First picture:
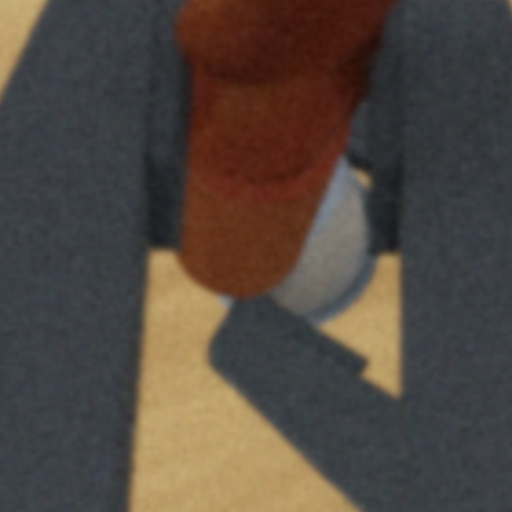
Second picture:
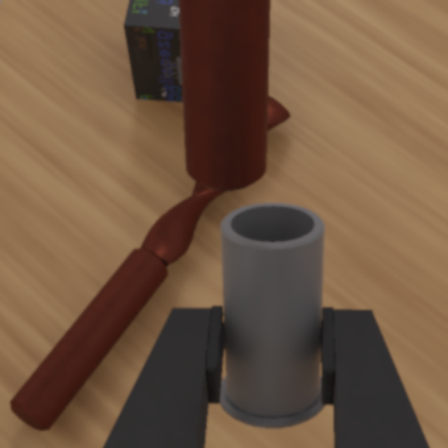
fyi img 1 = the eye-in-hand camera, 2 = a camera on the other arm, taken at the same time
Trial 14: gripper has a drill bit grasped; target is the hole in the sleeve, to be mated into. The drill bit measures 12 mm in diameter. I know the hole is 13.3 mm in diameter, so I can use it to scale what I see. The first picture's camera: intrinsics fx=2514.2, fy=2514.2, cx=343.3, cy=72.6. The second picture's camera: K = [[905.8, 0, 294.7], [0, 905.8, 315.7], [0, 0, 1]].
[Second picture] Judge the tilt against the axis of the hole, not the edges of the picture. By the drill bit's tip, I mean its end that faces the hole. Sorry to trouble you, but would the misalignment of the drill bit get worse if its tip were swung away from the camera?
Yes
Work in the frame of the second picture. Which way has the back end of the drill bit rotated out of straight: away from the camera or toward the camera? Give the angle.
Toward the camera, 9°
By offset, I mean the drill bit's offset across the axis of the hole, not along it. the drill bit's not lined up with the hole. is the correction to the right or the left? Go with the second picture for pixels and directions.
to the right
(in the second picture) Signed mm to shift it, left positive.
-7.0 mm
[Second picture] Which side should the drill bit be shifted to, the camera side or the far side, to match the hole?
The far side, 3.1 mm.
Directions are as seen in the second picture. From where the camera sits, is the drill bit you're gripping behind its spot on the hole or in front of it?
In front
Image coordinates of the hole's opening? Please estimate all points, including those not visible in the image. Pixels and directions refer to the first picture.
[255, 171]
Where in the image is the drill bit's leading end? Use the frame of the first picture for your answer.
[237, 232]
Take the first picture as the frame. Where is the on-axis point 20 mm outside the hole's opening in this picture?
[229, 120]
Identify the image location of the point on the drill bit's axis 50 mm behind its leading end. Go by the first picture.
[259, 128]
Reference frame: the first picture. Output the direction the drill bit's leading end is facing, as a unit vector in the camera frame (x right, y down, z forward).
[-0.07, 0.20, 0.98]
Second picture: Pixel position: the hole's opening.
[272, 223]
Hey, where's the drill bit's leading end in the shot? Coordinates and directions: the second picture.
[226, 173]
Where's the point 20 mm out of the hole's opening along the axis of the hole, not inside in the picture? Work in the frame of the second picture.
[272, 99]
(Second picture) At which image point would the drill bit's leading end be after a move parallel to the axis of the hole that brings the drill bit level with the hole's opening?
[228, 232]
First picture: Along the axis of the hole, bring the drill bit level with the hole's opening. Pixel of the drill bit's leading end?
[249, 252]
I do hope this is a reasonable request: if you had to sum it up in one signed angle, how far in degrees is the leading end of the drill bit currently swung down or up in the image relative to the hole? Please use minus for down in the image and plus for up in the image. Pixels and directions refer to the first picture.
+3°
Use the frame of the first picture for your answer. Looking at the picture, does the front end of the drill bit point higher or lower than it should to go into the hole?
higher
